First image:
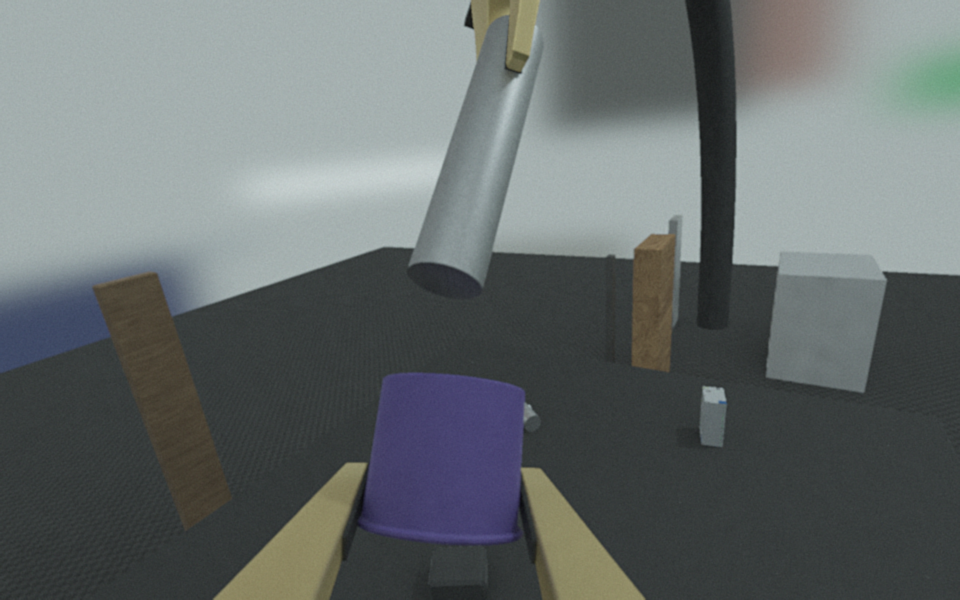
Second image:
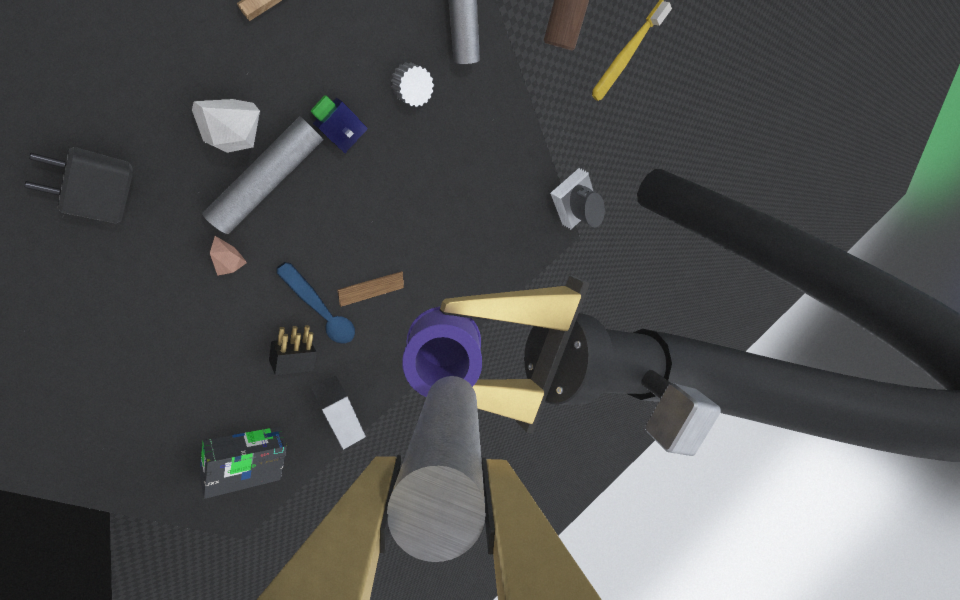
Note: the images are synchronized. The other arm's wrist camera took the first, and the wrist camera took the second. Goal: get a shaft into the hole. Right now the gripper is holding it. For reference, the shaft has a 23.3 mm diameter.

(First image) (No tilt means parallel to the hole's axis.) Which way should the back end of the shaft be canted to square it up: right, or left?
It should be canted left.
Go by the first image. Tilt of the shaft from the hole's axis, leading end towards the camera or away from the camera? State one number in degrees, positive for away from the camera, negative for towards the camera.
-4
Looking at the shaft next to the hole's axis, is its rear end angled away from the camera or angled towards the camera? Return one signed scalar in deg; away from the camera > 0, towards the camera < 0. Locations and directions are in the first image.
+4
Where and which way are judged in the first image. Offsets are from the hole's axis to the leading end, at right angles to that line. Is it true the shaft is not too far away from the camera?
Yes
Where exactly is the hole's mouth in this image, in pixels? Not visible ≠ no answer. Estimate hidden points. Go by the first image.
[454, 386]
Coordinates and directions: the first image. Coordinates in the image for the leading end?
[444, 281]
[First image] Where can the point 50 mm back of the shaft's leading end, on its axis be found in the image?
[481, 154]
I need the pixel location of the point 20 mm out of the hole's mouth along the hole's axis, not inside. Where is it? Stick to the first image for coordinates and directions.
[461, 321]
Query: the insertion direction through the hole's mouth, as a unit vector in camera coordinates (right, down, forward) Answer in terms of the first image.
[-0.09, 0.94, -0.32]
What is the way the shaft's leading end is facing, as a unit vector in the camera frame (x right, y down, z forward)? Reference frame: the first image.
[-0.22, 0.89, -0.39]
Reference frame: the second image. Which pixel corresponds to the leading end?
[451, 400]
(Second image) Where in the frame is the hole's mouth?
[442, 363]
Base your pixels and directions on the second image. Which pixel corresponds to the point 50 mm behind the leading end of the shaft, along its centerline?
[446, 436]
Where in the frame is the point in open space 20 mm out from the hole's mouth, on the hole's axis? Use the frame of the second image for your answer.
[441, 376]
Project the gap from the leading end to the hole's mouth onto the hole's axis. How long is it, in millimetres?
29.9 mm
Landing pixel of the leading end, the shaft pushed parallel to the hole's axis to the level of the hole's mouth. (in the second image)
[452, 377]
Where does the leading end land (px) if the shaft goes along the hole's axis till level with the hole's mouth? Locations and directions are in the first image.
[432, 380]
